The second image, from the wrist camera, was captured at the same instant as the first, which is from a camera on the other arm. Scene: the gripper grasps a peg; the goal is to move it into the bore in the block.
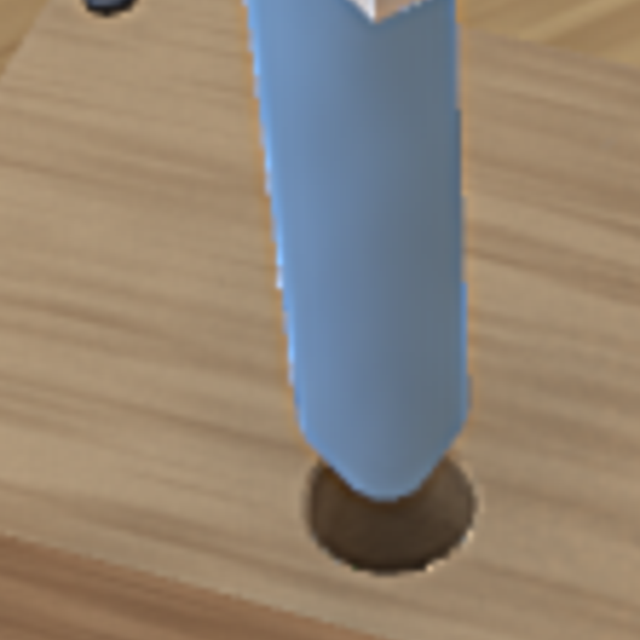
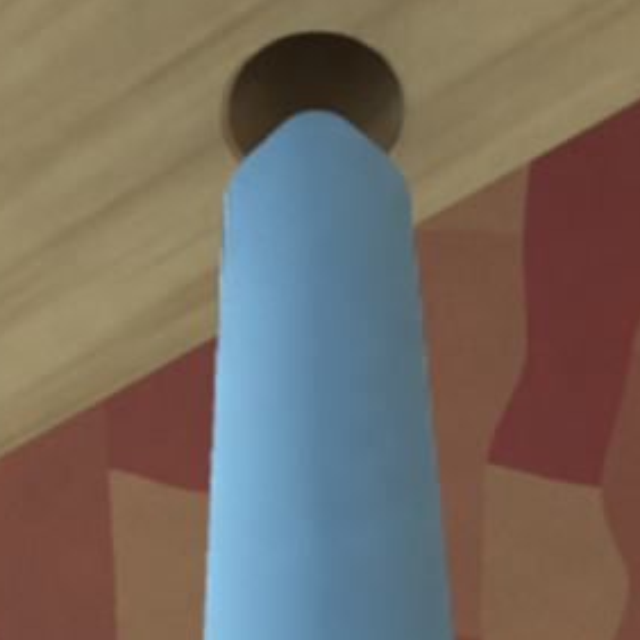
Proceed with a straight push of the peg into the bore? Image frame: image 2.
Yes. It's lined up and straight, so push it straight in.
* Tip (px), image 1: (387, 465)
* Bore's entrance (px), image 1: (390, 500)
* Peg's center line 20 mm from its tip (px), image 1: (374, 298)
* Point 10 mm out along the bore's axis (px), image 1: (384, 423)
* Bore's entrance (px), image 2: (316, 116)
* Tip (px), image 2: (316, 151)
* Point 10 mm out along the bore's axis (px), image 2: (318, 192)
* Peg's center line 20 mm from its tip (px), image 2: (320, 322)
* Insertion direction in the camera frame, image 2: [0.00, -0.71, 0.70]
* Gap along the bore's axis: 4.7 mm
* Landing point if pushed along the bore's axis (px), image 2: (315, 116)
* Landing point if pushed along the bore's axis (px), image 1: (389, 500)
